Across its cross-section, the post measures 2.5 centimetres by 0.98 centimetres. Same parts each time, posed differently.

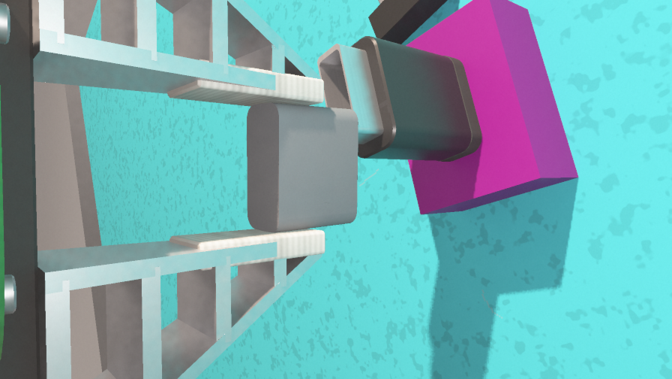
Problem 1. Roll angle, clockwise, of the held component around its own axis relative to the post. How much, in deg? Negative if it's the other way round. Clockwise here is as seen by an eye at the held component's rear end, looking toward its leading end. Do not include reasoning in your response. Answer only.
+20

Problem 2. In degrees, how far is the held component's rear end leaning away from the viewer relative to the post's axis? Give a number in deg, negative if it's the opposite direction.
0

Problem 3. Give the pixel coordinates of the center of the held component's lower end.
(340, 166)

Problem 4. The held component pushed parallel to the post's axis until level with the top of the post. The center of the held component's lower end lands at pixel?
(342, 166)

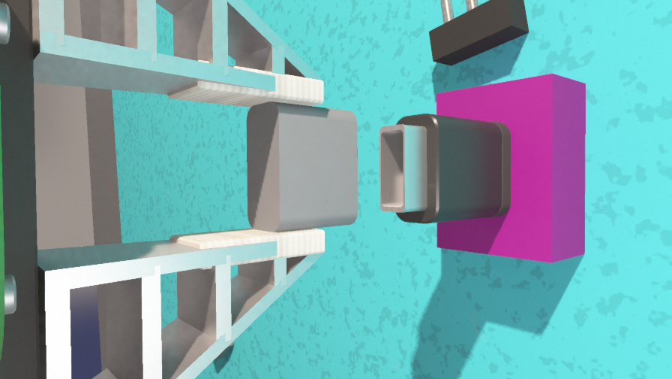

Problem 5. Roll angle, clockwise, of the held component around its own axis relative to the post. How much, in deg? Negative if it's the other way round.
0

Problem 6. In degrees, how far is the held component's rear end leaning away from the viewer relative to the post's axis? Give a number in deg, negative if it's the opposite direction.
0

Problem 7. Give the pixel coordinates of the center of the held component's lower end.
(340, 168)

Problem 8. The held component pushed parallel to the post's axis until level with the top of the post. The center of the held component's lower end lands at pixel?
(391, 168)

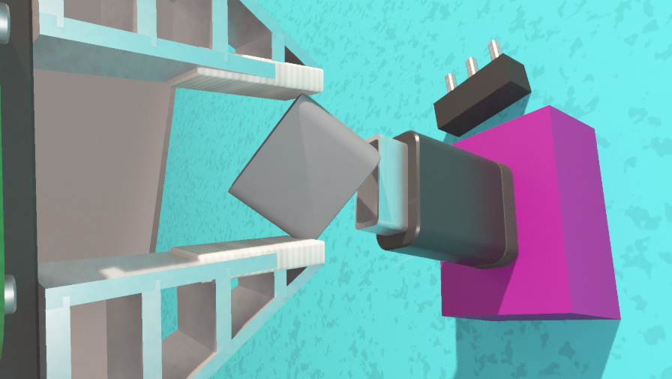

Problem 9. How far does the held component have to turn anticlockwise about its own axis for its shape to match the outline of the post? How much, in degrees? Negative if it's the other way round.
+41

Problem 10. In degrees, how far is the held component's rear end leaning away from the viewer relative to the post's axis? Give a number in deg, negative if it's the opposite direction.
+19

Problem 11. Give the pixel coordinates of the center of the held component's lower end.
(342, 197)

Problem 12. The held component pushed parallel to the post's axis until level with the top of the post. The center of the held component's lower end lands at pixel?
(366, 204)

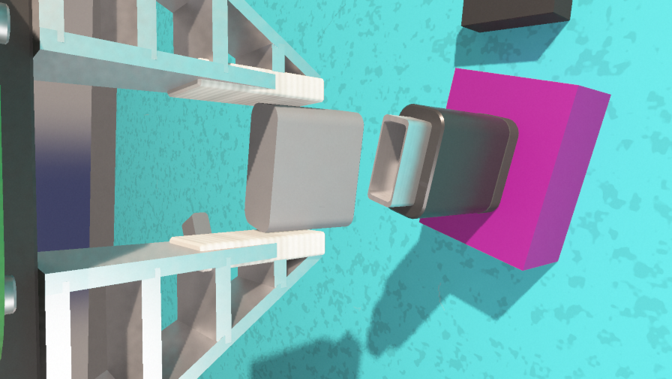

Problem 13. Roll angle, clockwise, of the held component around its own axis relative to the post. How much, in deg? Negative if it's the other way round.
-5

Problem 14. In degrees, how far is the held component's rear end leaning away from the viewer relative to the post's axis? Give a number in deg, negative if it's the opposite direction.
+6

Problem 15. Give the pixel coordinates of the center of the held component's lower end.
(343, 168)

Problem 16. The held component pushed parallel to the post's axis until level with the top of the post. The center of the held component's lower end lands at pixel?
(385, 168)

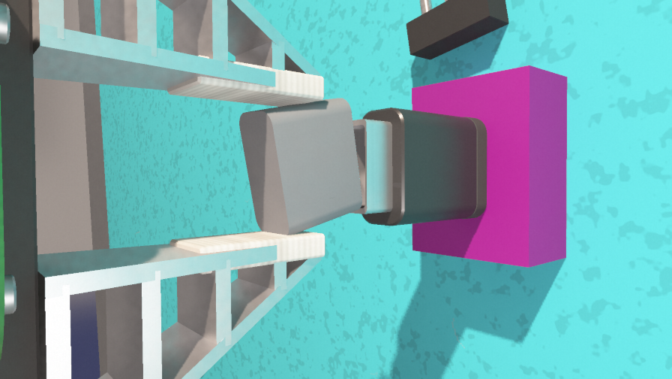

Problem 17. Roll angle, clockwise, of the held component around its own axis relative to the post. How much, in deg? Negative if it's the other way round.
+4

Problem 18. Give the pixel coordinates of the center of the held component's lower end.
(339, 155)

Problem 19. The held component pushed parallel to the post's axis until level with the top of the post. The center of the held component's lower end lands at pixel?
(354, 155)

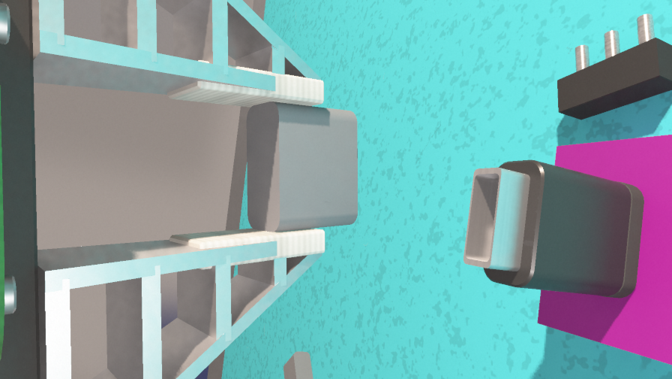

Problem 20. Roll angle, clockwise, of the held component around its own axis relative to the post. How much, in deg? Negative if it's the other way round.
0

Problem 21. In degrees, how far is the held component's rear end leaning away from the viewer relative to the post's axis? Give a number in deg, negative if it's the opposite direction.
-16

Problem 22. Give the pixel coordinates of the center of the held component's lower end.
(340, 168)

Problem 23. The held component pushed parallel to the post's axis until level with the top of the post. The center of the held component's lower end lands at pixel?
(438, 187)

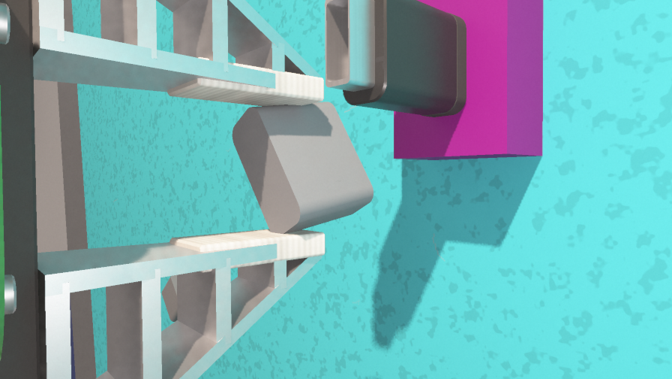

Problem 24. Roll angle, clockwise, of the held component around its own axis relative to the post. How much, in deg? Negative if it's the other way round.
-26

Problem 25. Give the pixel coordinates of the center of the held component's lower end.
(338, 158)

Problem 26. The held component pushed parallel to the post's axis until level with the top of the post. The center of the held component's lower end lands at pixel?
(348, 158)
